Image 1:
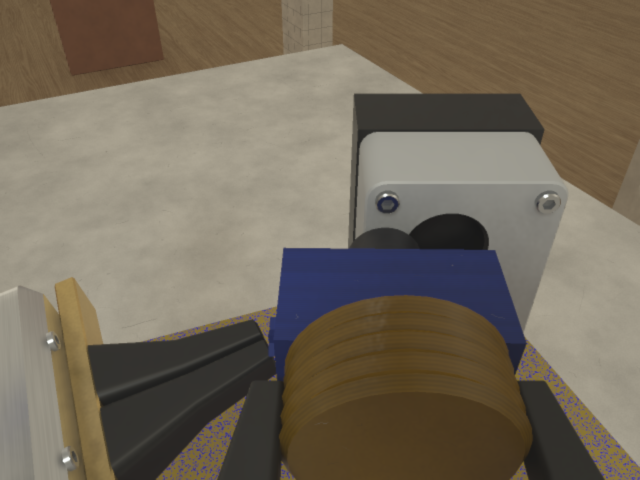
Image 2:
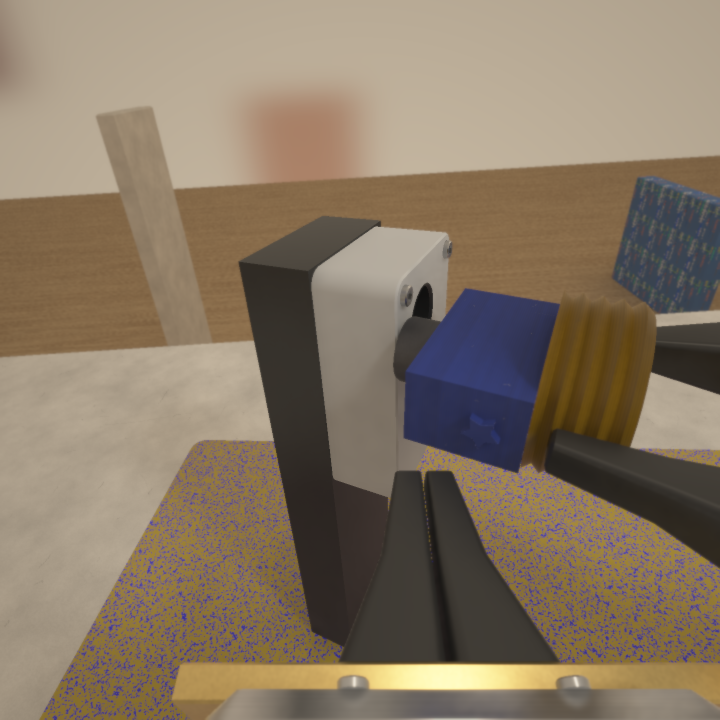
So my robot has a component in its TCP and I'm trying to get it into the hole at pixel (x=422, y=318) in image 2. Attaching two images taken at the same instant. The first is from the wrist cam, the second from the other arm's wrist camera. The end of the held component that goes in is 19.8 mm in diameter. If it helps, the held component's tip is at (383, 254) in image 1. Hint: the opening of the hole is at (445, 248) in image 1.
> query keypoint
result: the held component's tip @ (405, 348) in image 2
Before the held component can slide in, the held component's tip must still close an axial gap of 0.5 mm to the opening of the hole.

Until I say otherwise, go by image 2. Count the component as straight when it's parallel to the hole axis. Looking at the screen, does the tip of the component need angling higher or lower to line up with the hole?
Lower

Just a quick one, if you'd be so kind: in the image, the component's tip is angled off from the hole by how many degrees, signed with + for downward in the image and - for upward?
-1.9°

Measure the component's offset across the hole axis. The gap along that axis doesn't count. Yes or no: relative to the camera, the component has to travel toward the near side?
No

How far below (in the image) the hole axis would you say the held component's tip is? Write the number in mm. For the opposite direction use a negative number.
10
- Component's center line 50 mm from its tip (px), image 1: (399, 417)
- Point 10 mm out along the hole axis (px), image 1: (452, 272)
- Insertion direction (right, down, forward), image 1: [0.00, -0.62, 0.78]
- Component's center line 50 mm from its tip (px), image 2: (586, 389)
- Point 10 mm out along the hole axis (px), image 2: (452, 322)
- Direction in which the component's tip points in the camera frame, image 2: [-0.90, -0.22, 0.38]
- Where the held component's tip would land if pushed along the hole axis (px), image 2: (403, 347)
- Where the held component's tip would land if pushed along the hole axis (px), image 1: (383, 253)
